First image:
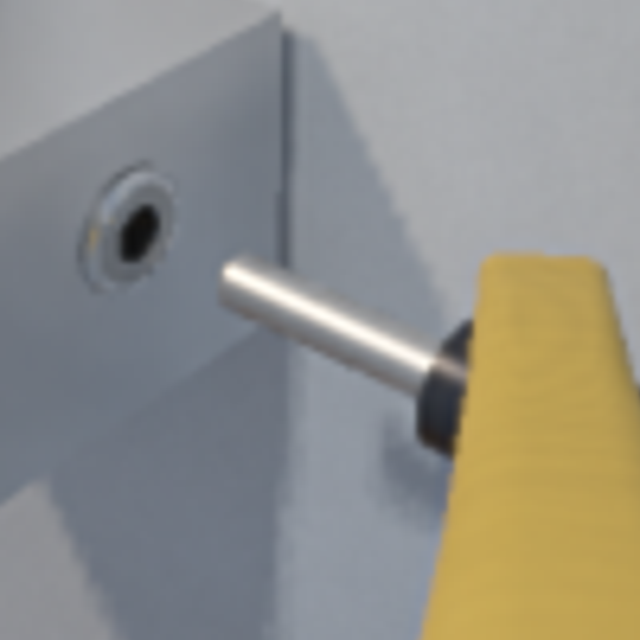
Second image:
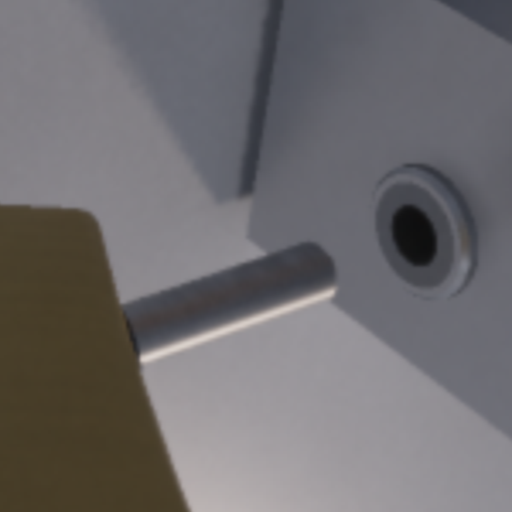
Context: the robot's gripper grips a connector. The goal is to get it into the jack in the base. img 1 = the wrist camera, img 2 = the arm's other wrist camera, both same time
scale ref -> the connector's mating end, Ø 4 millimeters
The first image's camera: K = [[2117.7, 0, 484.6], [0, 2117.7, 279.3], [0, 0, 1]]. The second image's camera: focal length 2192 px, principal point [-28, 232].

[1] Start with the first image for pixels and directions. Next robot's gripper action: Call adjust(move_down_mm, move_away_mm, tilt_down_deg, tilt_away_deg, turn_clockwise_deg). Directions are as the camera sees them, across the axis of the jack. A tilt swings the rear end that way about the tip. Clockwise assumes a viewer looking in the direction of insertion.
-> adjust(0.0, 0.0, 0, -1, 0)
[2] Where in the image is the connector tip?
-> [231, 277]
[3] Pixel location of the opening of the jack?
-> [138, 234]
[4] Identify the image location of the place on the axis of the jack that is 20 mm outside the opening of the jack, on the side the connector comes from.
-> [377, 344]
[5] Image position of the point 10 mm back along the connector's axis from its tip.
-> [353, 334]
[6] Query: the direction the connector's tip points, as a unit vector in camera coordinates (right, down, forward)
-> [-0.83, -0.36, 0.43]
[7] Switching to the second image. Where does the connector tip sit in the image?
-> [322, 269]
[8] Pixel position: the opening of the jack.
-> [414, 235]
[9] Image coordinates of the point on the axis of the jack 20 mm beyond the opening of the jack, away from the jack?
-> [176, 322]
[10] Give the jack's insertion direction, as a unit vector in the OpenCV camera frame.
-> [0.83, -0.26, 0.50]
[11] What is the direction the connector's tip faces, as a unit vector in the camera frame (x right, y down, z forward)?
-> [0.83, -0.25, 0.50]
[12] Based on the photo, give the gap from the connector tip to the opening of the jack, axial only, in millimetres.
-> 8.1
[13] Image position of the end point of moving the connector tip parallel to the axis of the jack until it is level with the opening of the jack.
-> [414, 235]
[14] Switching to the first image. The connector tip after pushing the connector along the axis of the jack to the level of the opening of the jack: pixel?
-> [138, 234]
